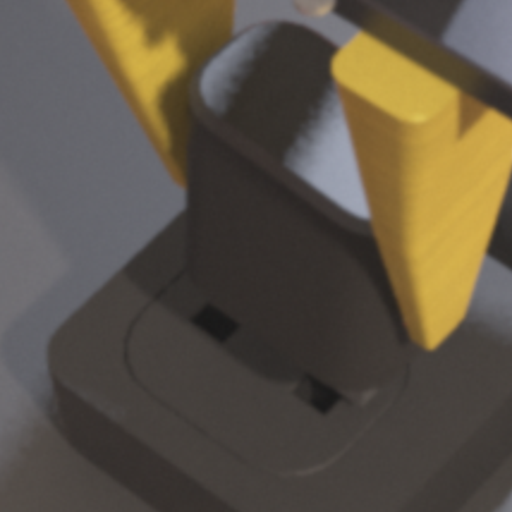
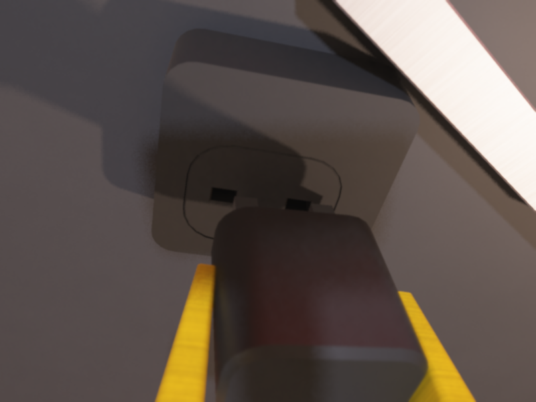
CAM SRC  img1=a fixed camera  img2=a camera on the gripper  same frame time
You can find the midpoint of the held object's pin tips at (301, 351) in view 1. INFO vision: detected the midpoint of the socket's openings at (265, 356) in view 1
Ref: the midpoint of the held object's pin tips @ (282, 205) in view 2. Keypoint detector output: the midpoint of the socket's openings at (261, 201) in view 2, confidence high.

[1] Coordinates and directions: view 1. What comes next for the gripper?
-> Swing the held object's tail end 5° to the left, pivoting on its tip. Shift the held object 5.9 mm to the left and 1.9 mm away from the viewer. Then guide it straight in.
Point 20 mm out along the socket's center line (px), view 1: (260, 283)
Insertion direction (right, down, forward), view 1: [0.03, 0.44, 0.90]
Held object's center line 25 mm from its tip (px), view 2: (296, 268)
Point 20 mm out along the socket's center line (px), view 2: (262, 251)
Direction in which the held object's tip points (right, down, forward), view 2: [-0.11, -0.61, 0.79]
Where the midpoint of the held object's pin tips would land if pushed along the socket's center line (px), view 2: (281, 197)
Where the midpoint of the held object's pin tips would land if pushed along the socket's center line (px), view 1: (302, 363)
